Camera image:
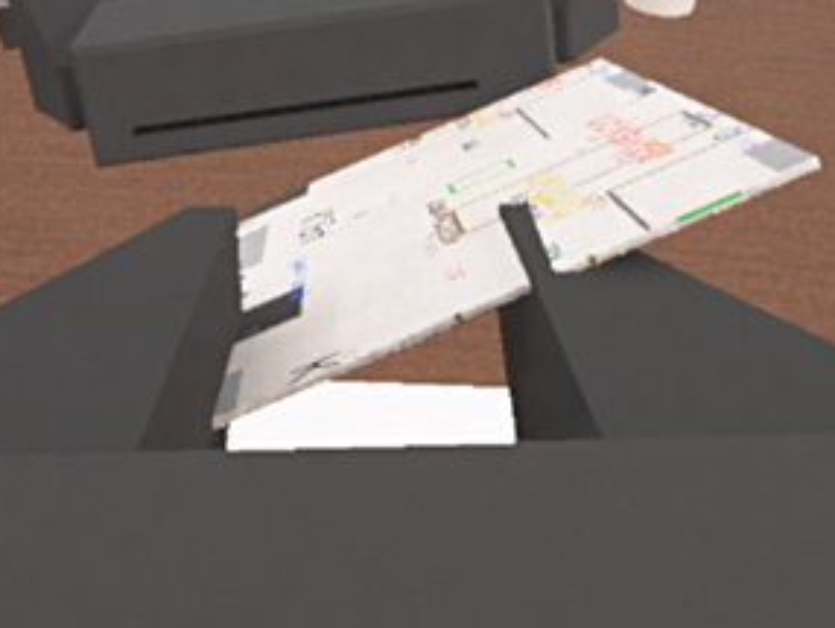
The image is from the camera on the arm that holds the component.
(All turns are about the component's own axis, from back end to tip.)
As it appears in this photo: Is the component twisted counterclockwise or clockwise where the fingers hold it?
Counterclockwise
